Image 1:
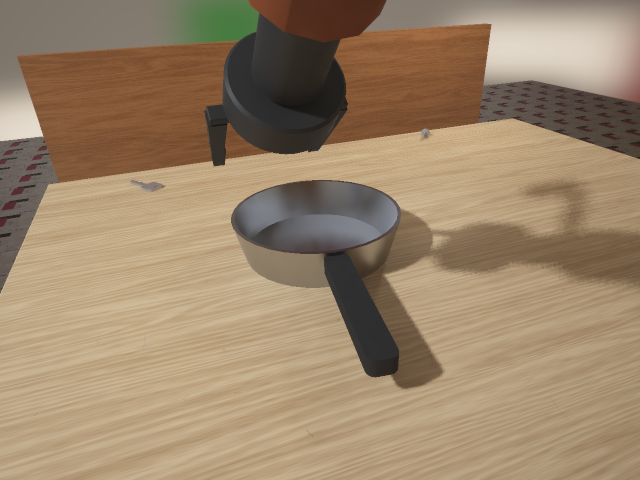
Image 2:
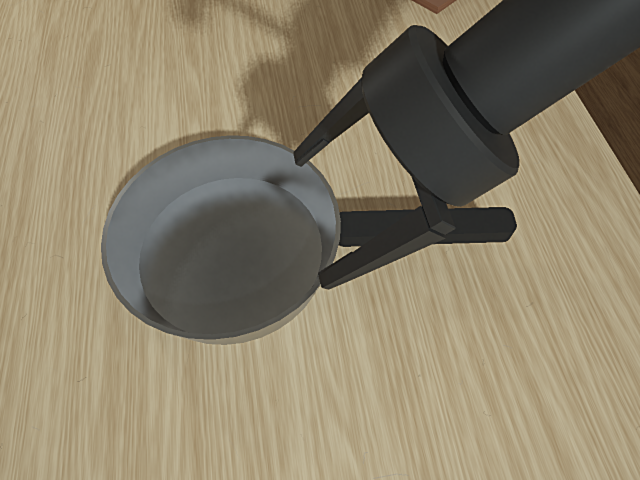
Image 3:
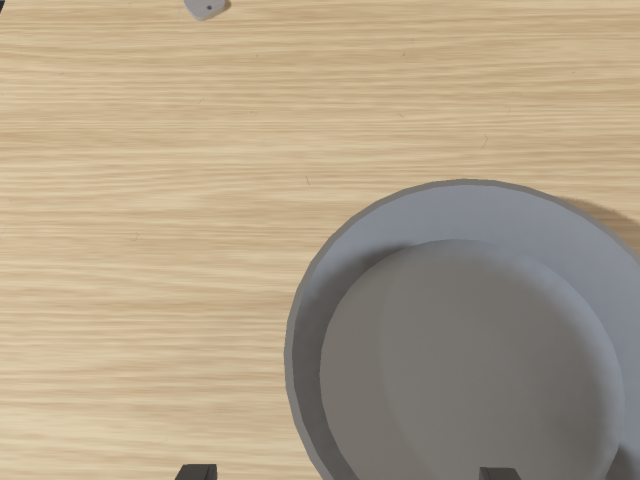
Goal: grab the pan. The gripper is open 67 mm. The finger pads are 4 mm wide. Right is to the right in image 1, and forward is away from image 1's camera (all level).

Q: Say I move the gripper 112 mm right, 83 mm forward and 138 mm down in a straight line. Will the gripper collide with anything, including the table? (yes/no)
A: yes
